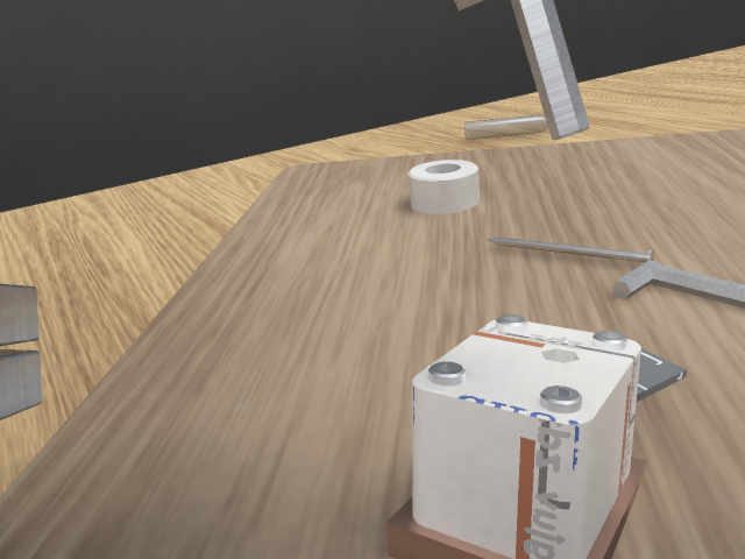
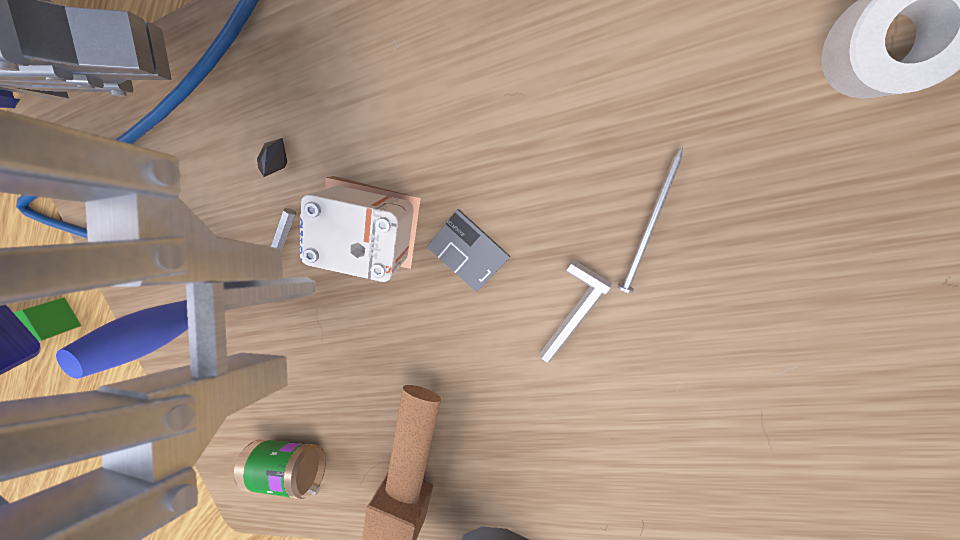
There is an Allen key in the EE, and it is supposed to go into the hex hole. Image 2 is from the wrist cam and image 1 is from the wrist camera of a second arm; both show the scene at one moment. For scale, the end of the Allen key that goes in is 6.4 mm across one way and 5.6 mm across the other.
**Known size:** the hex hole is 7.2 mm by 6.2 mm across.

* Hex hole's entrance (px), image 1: (560, 355)
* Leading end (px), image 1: (571, 135)
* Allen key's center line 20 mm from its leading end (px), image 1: (537, 18)
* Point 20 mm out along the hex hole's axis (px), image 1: (566, 250)
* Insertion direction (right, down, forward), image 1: [0.02, 0.96, 0.27]
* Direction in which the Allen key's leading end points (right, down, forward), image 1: [0.31, 0.95, 0.09]
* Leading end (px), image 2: (307, 286)
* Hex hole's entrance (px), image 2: (357, 250)
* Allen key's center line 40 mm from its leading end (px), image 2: (222, 296)
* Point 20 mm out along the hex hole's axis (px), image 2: (337, 266)
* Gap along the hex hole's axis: 40 mm
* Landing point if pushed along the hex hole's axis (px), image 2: (355, 249)
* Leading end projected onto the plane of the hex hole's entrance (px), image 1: (558, 357)
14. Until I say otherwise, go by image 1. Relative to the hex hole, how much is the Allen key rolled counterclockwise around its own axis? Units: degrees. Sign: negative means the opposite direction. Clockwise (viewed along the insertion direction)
14
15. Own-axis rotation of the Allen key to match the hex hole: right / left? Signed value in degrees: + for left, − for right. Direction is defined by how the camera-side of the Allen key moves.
14
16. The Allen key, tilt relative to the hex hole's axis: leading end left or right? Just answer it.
Right
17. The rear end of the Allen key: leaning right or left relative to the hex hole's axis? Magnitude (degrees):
Left, 19 degrees
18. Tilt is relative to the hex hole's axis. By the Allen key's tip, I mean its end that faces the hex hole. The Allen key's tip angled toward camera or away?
toward
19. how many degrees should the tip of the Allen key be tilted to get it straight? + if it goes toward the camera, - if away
-5°
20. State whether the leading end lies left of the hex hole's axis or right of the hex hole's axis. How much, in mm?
0 mm
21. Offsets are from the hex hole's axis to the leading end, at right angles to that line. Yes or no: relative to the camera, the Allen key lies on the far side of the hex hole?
No
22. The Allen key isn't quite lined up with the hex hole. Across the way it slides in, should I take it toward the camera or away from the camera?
away
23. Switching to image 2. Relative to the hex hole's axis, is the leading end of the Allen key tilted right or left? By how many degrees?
Left, 3 degrees
